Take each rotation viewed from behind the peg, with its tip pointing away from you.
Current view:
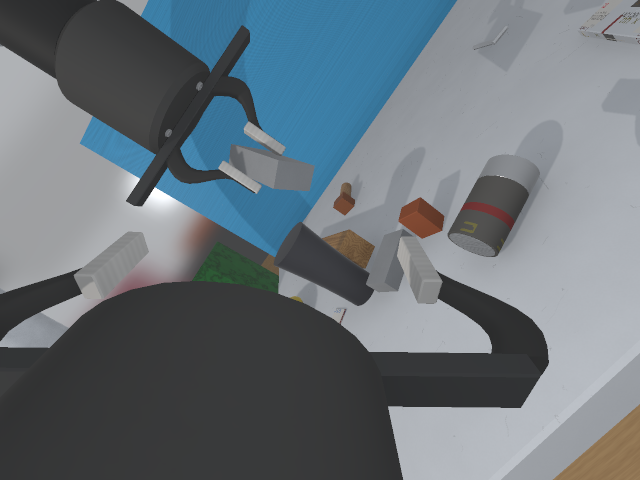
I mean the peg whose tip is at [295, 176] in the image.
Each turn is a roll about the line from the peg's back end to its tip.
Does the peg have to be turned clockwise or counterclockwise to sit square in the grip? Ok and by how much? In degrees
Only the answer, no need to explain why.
Counterclockwise, 28°
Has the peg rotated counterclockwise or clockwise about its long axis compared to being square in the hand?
Clockwise
